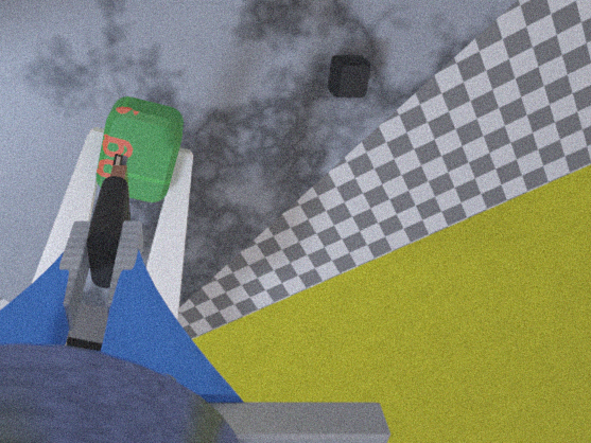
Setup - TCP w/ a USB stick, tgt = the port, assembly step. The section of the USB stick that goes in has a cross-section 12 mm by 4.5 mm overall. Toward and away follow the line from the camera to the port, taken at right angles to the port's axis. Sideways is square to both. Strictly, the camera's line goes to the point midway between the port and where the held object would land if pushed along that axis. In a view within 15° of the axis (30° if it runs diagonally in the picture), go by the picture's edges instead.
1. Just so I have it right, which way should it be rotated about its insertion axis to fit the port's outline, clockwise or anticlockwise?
Clockwise
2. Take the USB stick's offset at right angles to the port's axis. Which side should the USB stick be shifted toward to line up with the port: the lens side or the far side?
the far side
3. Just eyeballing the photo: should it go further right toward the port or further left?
It should go further left.
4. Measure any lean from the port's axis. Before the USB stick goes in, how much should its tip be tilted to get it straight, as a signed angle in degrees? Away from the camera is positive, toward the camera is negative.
+2°
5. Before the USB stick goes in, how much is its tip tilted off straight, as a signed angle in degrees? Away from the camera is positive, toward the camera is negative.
-2°
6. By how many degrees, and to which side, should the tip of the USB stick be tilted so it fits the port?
3° to the right
